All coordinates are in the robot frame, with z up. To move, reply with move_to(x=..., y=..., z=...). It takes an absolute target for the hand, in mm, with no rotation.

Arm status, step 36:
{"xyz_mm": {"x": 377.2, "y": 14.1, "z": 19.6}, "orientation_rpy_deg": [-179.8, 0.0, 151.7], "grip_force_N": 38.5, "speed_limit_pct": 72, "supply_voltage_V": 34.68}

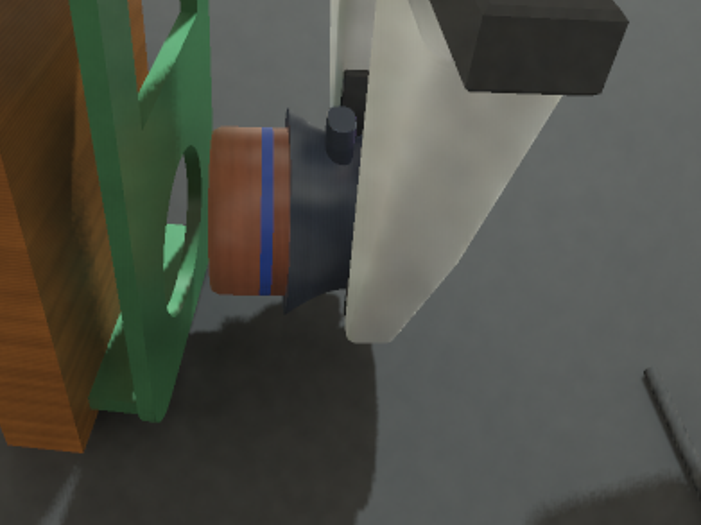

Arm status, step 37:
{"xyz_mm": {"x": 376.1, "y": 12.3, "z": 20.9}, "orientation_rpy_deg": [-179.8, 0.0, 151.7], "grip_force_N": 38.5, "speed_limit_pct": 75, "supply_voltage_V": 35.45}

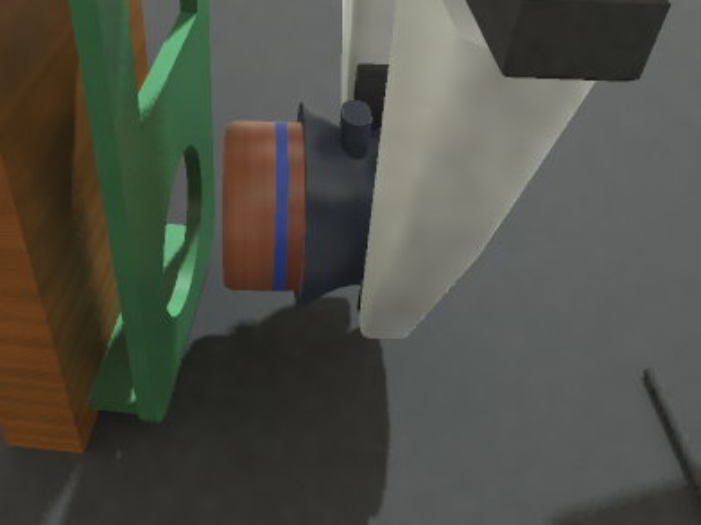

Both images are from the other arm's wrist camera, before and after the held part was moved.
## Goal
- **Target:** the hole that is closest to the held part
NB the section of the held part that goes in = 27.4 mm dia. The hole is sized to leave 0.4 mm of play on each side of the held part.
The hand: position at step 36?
{"x": 377.2, "y": 14.1, "z": 19.6}

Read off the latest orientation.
[-179.8, 0.0, 151.7]
